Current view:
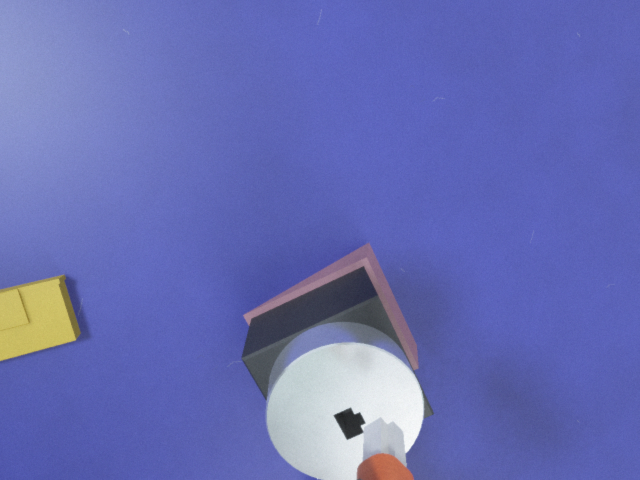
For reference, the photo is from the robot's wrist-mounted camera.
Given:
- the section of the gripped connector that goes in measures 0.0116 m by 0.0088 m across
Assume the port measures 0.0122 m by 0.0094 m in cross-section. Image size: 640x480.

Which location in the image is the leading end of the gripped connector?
[384, 433]
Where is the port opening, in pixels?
[348, 423]
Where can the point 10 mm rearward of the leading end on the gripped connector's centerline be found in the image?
[384, 459]
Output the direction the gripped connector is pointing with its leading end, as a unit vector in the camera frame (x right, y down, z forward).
[0.12, -0.32, 0.94]
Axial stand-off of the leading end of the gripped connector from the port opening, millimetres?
22 mm
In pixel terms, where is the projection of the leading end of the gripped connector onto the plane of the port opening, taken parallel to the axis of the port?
[372, 392]
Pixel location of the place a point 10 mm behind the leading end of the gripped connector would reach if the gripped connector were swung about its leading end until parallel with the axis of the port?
[390, 457]
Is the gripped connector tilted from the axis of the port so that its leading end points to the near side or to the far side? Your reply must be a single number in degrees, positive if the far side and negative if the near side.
-3
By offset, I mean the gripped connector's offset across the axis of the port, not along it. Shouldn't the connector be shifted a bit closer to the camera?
No
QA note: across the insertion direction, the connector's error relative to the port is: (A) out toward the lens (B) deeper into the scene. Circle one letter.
A
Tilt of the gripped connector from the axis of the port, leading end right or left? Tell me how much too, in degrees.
11° right
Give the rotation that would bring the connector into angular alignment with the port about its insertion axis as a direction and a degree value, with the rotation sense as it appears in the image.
clockwise 16 deg
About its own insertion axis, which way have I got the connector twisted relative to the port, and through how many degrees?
Counterclockwise, through 16 degrees.
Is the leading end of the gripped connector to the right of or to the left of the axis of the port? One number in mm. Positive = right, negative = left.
11
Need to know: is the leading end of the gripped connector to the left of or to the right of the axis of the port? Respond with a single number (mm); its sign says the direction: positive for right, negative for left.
11
